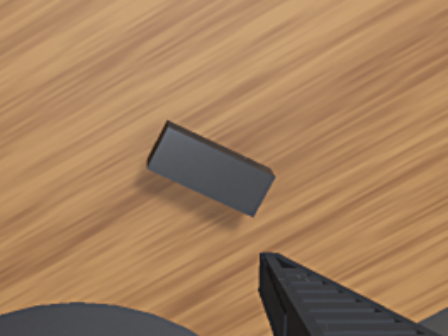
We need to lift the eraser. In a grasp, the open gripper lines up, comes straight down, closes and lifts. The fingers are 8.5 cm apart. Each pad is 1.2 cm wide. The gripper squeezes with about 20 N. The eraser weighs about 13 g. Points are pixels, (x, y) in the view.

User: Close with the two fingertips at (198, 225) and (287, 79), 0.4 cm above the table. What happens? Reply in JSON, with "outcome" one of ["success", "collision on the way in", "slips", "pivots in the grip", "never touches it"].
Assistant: {"outcome": "success"}
